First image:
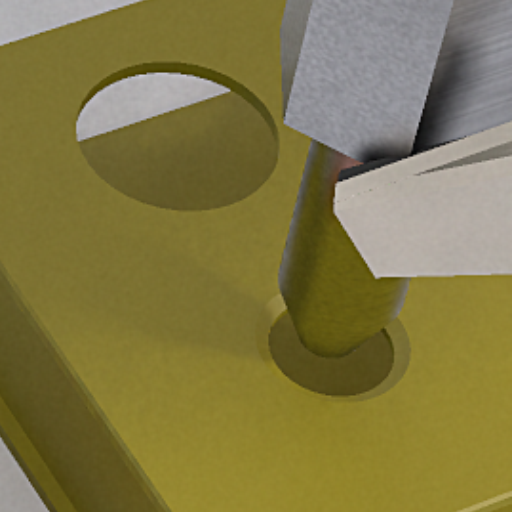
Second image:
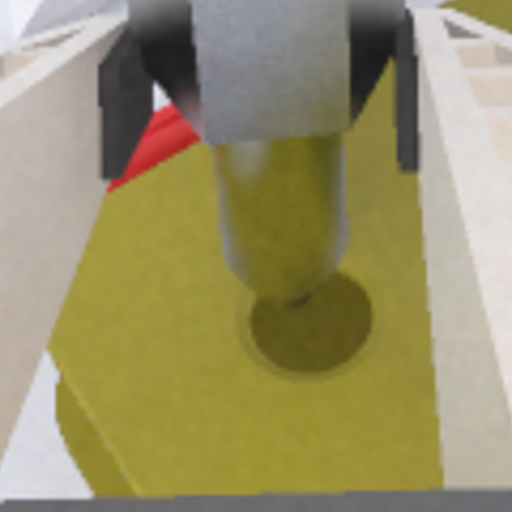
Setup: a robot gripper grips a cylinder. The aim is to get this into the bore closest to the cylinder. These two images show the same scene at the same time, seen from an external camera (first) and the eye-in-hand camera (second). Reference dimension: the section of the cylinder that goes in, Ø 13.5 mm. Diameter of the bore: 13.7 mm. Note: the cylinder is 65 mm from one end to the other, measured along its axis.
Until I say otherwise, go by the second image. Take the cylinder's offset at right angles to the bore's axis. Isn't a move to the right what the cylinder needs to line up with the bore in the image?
Yes
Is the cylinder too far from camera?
Yes
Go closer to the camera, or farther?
Closer.
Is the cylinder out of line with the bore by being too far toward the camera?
No
